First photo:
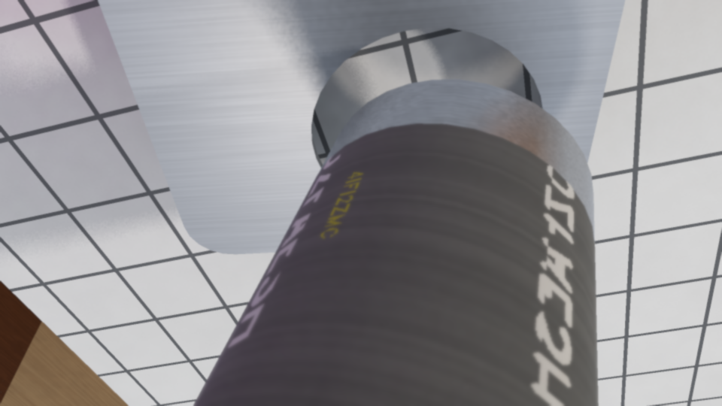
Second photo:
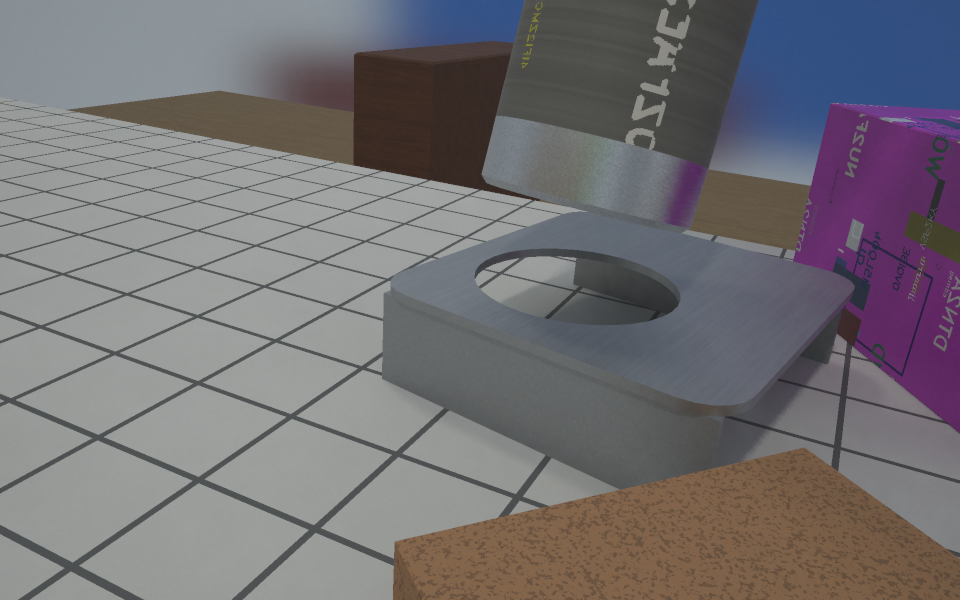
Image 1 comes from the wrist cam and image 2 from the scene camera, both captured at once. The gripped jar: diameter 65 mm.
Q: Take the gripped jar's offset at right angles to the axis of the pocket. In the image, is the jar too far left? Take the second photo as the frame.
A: Yes
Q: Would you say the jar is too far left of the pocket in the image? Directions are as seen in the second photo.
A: Yes
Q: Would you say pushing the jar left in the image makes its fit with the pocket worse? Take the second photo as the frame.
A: Yes
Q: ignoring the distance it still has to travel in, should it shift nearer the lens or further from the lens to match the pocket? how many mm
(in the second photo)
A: further from the lens, 5 mm
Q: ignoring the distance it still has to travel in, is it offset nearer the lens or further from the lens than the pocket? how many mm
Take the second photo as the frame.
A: nearer the lens, 5 mm
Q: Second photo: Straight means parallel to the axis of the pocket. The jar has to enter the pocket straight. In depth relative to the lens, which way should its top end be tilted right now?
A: Toward the lens
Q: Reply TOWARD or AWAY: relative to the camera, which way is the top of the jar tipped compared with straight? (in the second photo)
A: AWAY
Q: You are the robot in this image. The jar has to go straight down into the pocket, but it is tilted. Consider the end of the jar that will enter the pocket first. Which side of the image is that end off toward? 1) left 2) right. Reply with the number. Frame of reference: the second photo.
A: 1
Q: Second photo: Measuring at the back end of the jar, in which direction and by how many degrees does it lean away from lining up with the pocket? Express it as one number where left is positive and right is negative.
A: -8°
